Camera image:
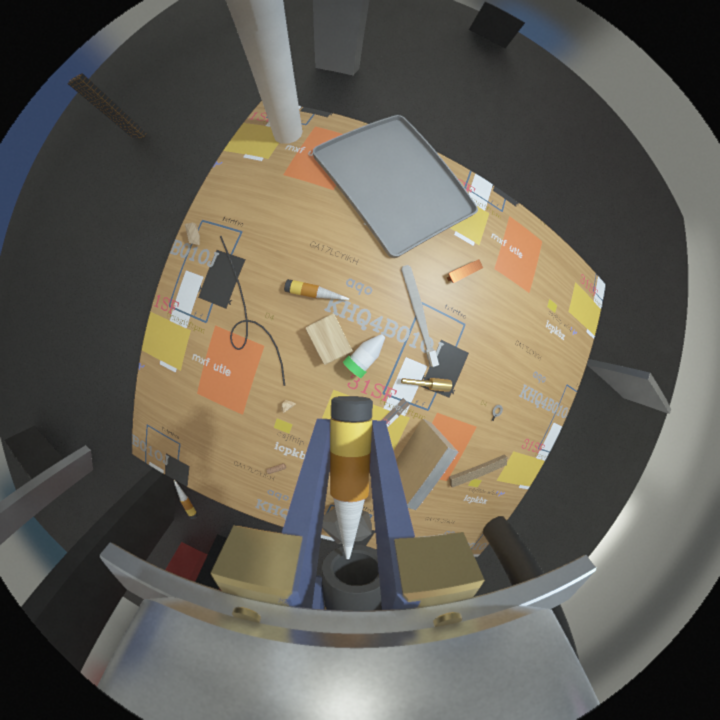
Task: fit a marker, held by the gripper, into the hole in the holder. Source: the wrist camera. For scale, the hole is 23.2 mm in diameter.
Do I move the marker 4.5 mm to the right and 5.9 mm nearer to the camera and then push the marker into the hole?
No. Swing the marker's rear end 6° nearer to the camera, pivoting on its leading end. Then make that move, and push it straight in.

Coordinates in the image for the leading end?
[347, 557]

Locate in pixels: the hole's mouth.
[356, 567]

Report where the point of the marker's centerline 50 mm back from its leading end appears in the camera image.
[349, 476]

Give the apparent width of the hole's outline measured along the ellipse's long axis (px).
46 px

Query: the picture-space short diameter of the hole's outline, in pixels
33 px

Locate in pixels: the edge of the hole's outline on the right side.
[379, 567]

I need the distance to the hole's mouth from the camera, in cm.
14.4 cm

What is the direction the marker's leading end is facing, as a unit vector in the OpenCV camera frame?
[-0.03, 1.00, 0.00]

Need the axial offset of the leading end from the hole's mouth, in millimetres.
0.7 mm

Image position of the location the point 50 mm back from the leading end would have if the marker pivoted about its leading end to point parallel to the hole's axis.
[349, 482]

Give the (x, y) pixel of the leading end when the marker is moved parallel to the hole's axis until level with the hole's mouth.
[347, 558]
